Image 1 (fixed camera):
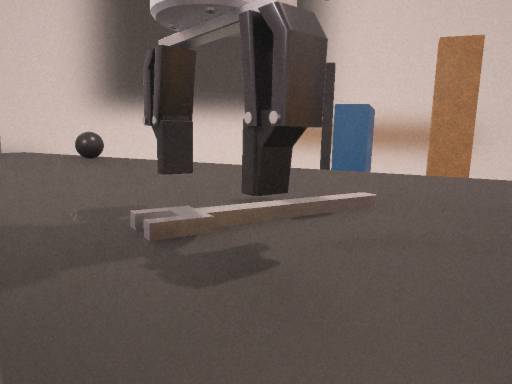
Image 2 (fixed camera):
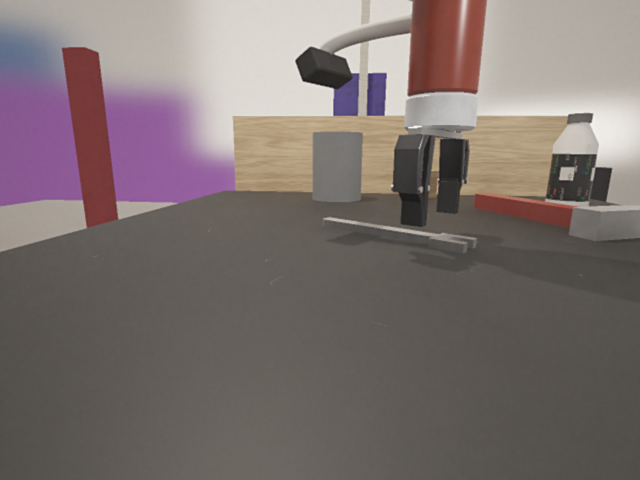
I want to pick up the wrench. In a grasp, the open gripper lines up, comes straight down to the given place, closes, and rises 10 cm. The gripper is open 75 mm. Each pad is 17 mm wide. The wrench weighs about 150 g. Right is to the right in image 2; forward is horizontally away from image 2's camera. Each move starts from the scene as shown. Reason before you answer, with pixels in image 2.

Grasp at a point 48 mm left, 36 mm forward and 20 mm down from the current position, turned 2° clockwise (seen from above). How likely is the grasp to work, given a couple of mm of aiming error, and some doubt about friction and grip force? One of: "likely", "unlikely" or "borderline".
Open fingertips: (351, 236) and (390, 225)
Their height above the table: 3 mm
Way in: clear.
The fingers overlap it by 5 mm from their tips.
Width at the pads: 13 mm
Once gripped, the pads press on it head-on.
Weight: about 150 g
Center of mass: (394, 232), 24 mm horizontally from the middle of where it's gripped
The pads can hold that.
Answer: likely

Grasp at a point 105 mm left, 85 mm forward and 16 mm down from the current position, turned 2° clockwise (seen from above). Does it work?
Open fingertips: (294, 223) and (336, 214)
Their height above the table: 6 mm
Way in: clear.
Between the pads: nothing. They close 2 mm to the side of it.
Answer: No.

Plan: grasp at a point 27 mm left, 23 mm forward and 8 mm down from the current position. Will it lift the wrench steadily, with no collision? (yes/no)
Open fingertips: (377, 228) and (411, 217)
Their height above the table: 15 mm
Way in: clear.
Between the pads: nothing. They close 7 mm short of it.
Answer: no
